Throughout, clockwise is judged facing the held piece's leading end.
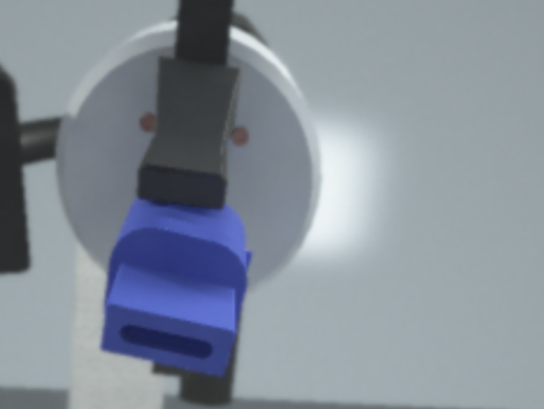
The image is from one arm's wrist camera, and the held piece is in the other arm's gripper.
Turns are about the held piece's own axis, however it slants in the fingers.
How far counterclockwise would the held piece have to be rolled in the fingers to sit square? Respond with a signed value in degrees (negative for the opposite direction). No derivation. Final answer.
6
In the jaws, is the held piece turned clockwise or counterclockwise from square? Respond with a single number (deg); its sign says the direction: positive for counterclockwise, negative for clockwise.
-6
